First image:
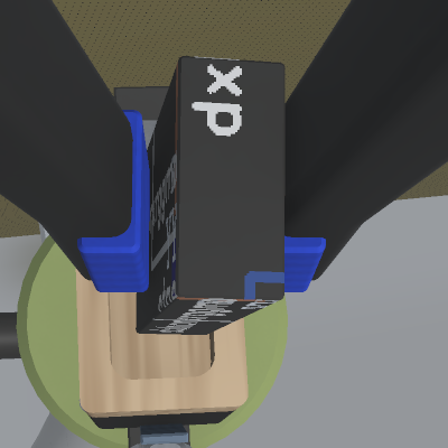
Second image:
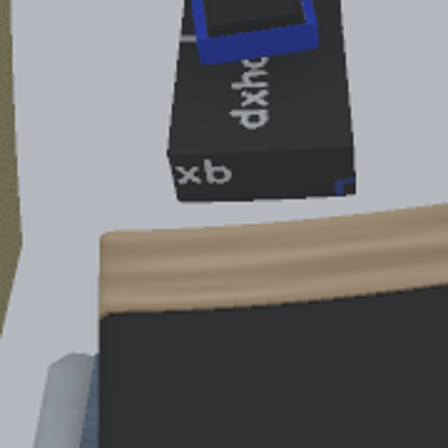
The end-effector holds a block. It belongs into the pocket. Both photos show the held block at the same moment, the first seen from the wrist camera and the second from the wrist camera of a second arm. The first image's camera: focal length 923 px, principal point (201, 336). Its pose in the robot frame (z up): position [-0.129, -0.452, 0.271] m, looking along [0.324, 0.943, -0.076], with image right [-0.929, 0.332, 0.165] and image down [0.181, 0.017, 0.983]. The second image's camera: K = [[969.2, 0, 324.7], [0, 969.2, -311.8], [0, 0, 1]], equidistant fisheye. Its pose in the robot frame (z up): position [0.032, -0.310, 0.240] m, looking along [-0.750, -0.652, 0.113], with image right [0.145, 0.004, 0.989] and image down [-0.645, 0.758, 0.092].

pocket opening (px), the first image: (159, 287)
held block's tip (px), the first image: (173, 253)
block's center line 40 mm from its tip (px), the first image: (225, 184)
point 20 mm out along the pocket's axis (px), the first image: (162, 255)
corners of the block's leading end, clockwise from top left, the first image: (138, 172), (210, 175), (208, 335), (135, 333)
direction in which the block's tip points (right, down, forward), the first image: [-0.15, 0.07, 0.99]
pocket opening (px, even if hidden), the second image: (287, 280)
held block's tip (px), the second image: (263, 176)
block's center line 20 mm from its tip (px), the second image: (263, 66)
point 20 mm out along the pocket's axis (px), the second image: (269, 142)
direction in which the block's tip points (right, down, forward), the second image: [0.04, 0.36, -0.93]
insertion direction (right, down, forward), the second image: [0.13, 0.44, -0.89]
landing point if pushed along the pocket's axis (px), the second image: (276, 288)
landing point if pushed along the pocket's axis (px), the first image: (170, 279)
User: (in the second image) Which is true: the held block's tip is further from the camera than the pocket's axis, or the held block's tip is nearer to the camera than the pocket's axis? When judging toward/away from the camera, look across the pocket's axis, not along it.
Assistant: further
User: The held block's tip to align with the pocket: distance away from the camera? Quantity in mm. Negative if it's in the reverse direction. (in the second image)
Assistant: -1.6
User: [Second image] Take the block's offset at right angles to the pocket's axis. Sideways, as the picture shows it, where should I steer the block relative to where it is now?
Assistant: Further right
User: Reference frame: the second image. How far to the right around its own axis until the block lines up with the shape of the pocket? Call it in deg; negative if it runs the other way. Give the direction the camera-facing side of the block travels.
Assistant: 3
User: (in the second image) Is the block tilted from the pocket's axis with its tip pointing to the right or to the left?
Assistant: left
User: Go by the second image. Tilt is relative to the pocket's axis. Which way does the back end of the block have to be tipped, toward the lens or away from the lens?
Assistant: Toward the lens
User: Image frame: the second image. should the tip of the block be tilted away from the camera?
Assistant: yes
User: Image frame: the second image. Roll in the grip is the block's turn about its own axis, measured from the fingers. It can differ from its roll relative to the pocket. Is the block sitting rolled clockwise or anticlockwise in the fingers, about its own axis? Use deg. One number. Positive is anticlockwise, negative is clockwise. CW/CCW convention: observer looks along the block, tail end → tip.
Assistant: -1
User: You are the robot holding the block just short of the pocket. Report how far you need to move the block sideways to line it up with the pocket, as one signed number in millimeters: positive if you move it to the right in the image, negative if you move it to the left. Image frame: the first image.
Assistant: -1.6 mm
